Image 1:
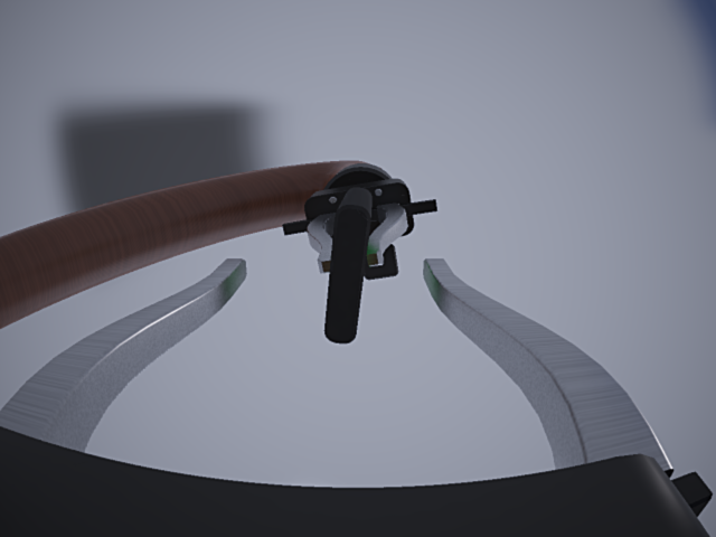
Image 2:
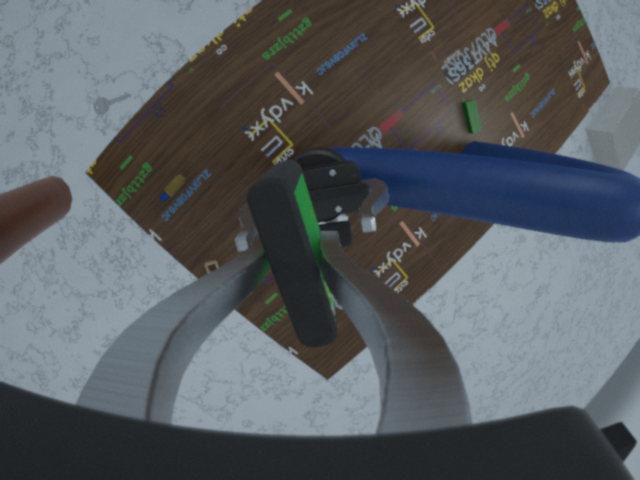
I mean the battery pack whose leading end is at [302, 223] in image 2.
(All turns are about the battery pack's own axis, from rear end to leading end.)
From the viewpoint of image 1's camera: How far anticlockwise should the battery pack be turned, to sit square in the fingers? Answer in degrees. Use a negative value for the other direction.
16

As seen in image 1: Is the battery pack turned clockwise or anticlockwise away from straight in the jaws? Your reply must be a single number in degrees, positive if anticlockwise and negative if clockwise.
-16

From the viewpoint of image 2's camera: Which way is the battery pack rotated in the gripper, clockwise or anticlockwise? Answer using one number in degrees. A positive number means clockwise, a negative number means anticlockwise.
-16
